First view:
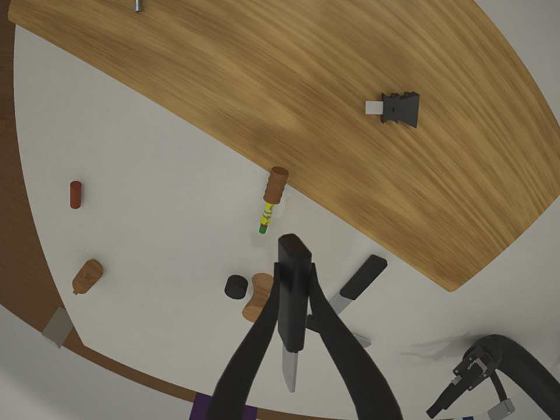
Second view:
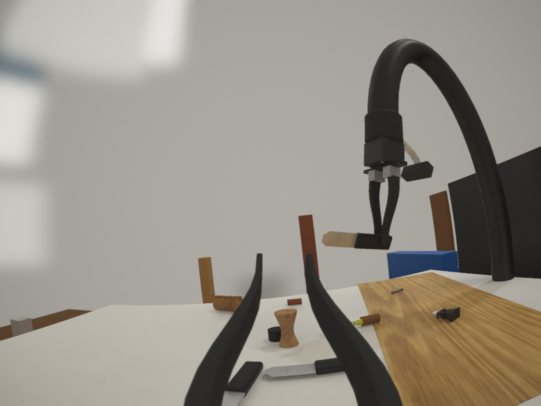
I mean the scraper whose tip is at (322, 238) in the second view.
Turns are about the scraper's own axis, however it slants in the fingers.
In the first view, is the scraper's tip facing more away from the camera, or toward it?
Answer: away

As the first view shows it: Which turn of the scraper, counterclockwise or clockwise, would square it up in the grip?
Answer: clockwise

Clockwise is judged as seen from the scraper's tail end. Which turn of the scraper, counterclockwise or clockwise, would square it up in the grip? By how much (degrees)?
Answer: clockwise, 18°

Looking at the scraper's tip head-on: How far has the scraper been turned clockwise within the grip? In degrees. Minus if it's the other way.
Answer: 18

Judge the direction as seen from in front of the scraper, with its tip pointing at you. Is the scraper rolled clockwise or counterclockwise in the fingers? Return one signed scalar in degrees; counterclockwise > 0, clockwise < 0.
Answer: -18

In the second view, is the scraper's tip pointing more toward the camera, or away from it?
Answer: toward
